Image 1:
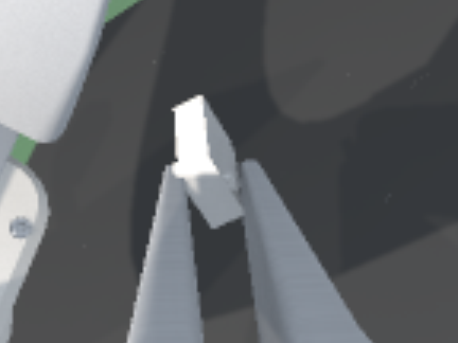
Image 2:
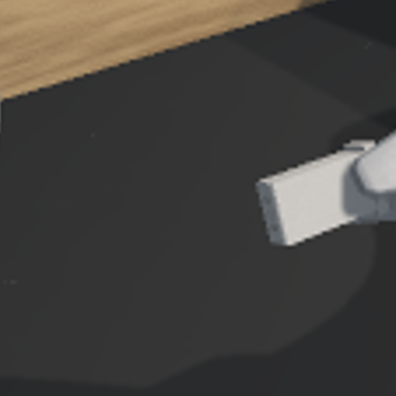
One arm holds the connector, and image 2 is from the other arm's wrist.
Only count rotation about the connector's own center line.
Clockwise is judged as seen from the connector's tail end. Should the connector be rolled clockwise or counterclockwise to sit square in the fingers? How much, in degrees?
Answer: clockwise, 28°
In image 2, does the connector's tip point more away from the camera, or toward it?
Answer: toward
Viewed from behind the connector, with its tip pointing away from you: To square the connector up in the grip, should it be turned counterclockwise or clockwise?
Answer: clockwise
